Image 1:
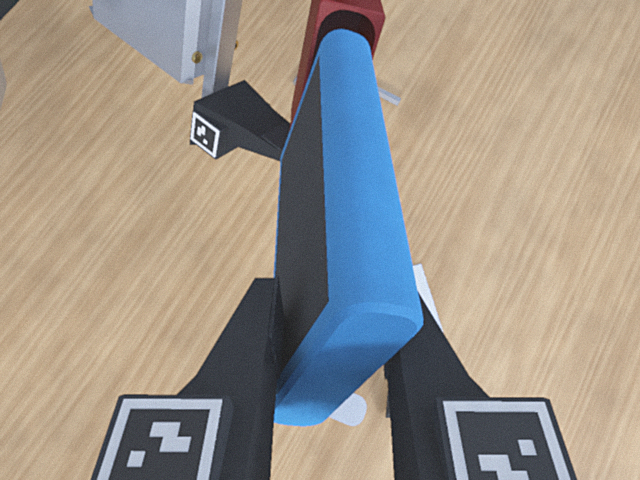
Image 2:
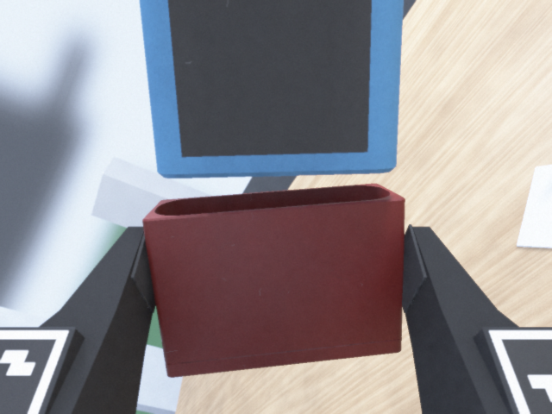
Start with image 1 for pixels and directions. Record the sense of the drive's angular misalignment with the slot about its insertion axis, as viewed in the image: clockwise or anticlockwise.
clockwise
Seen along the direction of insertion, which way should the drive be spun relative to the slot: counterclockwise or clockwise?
It should be spun counterclockwise.
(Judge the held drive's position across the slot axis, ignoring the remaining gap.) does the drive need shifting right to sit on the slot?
yes
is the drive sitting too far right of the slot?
no
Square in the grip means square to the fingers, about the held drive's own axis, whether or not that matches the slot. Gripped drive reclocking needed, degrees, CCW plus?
+21°
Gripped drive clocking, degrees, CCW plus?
-21°
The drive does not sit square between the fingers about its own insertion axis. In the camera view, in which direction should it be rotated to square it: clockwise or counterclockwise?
Counterclockwise
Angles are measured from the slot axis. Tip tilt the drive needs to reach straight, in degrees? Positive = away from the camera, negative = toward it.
+2°
